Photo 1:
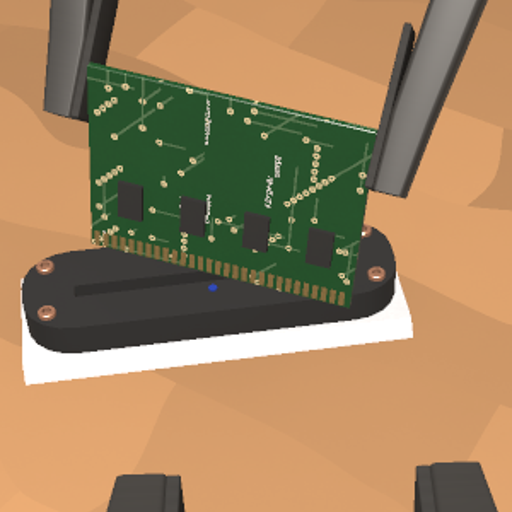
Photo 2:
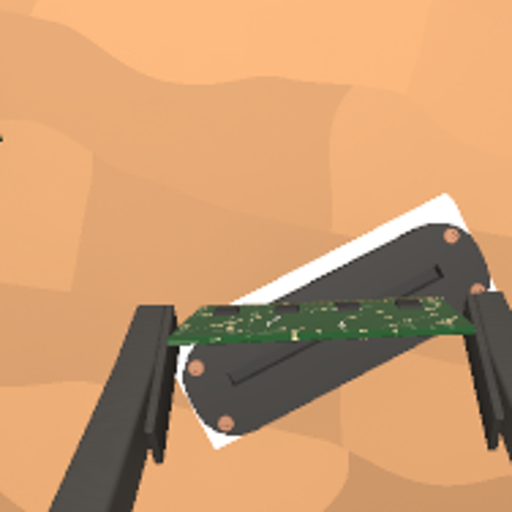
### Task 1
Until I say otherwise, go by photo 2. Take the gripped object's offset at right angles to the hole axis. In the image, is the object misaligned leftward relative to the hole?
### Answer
Yes

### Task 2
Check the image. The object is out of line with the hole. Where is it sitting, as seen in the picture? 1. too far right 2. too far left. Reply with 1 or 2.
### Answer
2

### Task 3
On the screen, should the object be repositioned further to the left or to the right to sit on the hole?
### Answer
It should be repositioned further to the right.

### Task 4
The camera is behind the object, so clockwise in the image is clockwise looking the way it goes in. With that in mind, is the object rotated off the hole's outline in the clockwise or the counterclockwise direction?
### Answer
It's rotated off in the clockwise direction.

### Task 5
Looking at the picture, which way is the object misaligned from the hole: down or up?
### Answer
Up

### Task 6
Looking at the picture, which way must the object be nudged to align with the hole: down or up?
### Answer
Down

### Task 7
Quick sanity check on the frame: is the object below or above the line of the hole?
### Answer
Above

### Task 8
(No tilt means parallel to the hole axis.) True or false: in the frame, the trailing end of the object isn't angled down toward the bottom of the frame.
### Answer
False

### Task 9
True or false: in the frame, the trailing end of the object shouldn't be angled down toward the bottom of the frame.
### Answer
True

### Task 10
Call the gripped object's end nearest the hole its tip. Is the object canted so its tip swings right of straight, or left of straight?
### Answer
Right

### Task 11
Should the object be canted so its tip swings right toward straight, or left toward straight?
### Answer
Left

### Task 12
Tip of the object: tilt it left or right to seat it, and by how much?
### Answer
Left by 6°
